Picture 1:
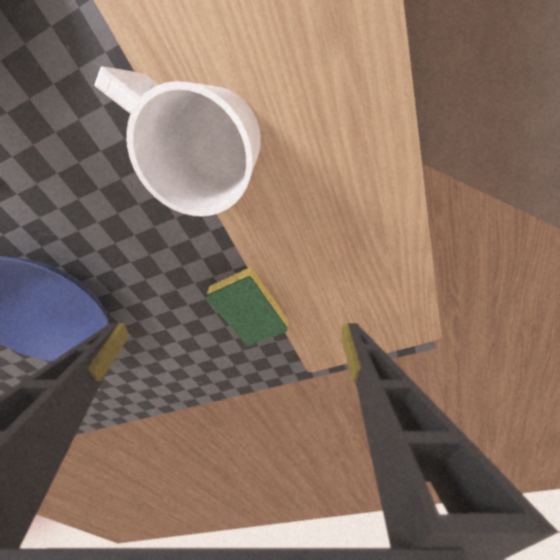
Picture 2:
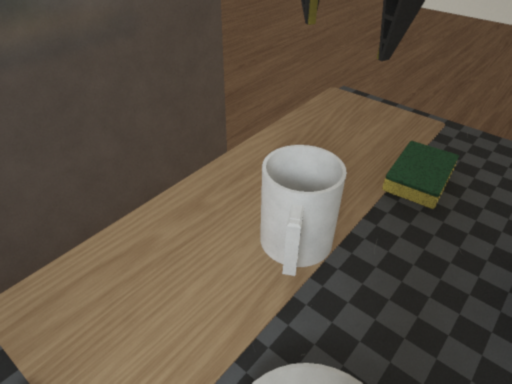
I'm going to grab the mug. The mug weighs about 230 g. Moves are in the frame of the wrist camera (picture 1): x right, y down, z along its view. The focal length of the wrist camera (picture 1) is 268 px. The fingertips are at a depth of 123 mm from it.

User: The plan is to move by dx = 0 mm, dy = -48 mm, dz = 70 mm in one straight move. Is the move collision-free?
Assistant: Yes

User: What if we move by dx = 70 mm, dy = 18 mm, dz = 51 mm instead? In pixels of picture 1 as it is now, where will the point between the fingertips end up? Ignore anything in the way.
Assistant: (355, 342)

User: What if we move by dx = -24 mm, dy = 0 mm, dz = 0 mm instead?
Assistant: (182, 329)

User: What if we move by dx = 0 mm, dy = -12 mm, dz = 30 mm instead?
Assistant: (243, 299)

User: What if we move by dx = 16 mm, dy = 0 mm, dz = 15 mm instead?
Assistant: (269, 324)

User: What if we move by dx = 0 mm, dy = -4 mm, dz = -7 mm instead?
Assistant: (231, 322)

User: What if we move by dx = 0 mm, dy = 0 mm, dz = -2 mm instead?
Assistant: (233, 330)

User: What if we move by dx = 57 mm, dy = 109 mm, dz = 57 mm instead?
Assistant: (333, 475)

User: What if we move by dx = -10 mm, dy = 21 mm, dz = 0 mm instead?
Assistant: (211, 374)
